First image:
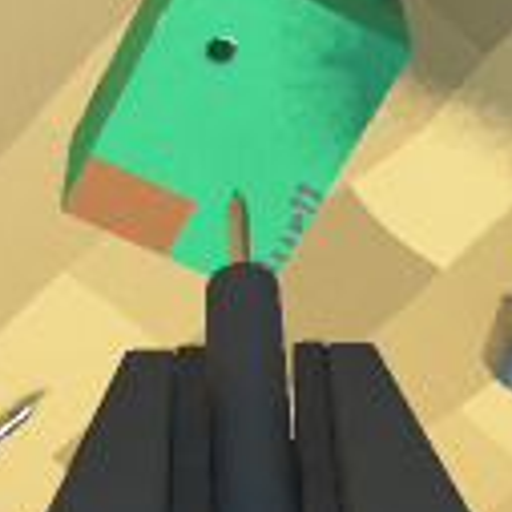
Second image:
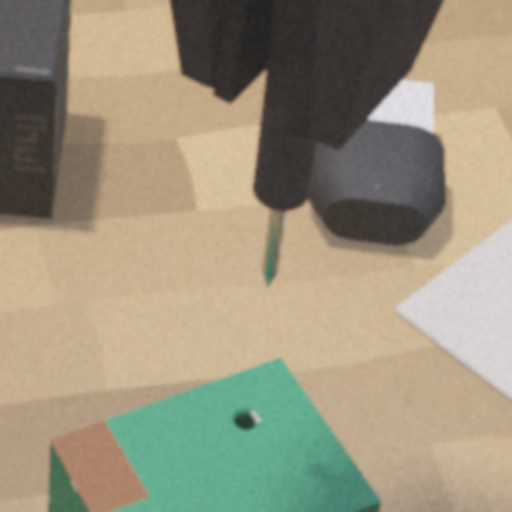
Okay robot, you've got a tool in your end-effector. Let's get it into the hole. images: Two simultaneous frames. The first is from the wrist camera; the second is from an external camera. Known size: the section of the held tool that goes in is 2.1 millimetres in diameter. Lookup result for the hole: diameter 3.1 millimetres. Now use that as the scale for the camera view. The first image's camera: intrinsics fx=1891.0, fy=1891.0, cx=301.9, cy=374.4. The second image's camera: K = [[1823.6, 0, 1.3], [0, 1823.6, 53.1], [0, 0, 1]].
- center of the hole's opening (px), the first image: (221, 52)
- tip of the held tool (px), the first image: (236, 191)
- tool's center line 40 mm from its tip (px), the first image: (251, 442)
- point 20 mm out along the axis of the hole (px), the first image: (222, 130)
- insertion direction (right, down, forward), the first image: [-0.04, -0.54, 0.84]
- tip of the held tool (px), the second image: (267, 286)
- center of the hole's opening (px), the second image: (245, 419)
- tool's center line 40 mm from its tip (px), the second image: (298, 58)
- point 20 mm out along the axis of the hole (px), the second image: (259, 324)
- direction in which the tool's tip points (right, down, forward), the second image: [0.02, 0.71, 0.70]
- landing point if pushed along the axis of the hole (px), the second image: (245, 433)
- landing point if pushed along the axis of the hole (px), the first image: (233, 68)

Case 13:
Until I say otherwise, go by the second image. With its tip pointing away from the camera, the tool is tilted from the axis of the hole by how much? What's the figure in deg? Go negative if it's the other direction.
3

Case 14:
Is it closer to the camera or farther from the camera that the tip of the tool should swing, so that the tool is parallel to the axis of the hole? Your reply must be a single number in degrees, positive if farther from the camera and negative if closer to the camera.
-3

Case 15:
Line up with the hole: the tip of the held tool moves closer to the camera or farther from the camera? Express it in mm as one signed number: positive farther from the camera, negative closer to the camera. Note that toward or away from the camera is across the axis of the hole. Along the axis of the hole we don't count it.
2

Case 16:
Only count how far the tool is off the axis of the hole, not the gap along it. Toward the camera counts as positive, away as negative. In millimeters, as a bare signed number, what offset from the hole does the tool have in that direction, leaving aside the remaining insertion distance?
2

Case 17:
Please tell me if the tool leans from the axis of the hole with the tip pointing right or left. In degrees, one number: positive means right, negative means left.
0

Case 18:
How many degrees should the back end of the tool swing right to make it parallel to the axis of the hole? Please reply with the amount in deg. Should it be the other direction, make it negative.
0

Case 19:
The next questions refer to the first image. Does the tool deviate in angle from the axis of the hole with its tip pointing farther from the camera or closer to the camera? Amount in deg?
closer, 3°

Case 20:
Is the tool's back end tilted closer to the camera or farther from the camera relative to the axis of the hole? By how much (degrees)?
farther, 3°
